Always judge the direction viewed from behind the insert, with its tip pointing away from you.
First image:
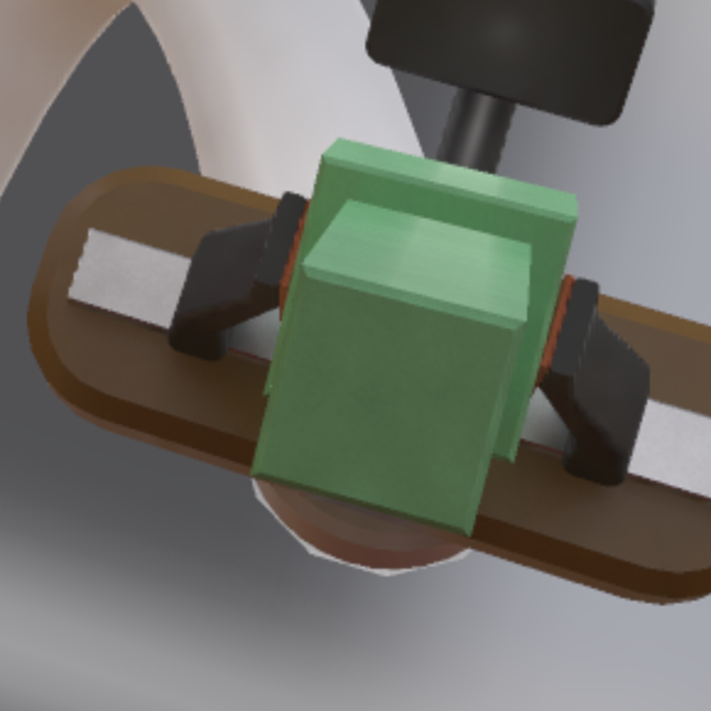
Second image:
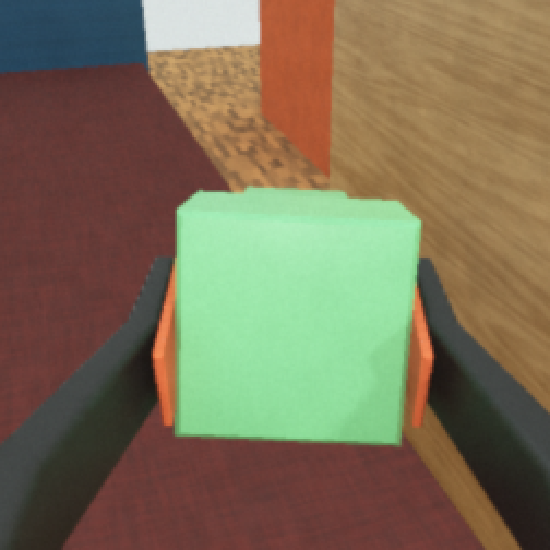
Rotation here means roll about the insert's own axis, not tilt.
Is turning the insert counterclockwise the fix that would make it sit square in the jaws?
yes
